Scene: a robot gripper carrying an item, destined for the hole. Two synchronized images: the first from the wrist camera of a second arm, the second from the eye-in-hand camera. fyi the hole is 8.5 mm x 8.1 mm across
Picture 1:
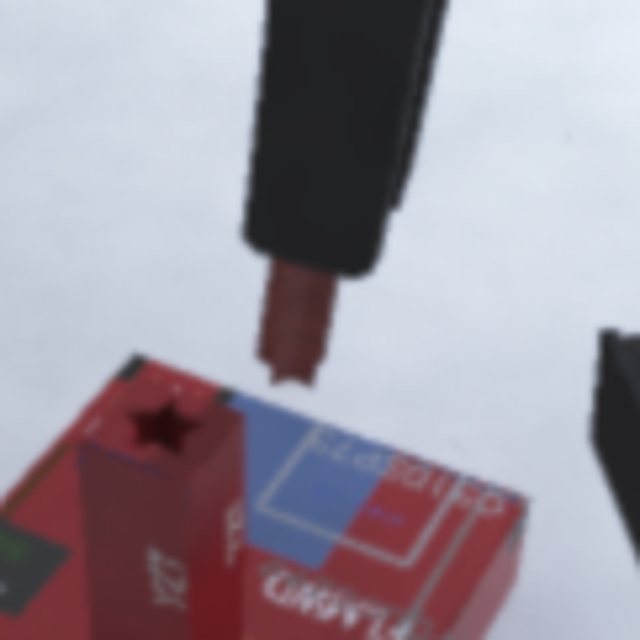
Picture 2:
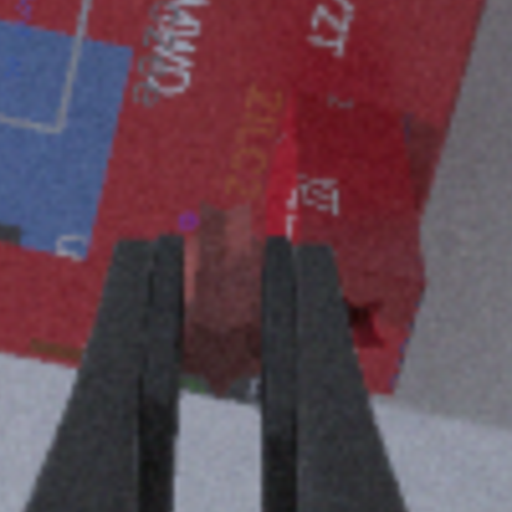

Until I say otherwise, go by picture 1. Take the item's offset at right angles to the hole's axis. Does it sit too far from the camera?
Yes.

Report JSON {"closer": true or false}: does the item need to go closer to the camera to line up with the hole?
{"closer": true}

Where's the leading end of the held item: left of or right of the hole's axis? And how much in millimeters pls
right, 13.6 mm

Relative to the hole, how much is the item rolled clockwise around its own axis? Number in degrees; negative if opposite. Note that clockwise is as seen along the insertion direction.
-12

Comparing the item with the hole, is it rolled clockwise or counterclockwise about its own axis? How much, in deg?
counterclockwise, 12 deg

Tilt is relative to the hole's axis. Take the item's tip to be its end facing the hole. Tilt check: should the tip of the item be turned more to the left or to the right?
right

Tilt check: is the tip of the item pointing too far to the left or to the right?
left
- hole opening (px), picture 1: [162, 425]
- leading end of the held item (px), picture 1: [290, 366]
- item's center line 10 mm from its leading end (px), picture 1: [302, 297]
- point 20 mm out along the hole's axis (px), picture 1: [157, 275]
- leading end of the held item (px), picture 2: [224, 233]
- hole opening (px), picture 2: [347, 329]
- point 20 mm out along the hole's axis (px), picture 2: [356, 436]
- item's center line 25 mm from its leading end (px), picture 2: [221, 334]
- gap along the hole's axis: 0.5 mm
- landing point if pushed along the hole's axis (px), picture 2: [224, 231]
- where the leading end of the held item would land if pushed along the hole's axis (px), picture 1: [290, 370]

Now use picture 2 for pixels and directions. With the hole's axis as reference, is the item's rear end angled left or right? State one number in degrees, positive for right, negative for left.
0
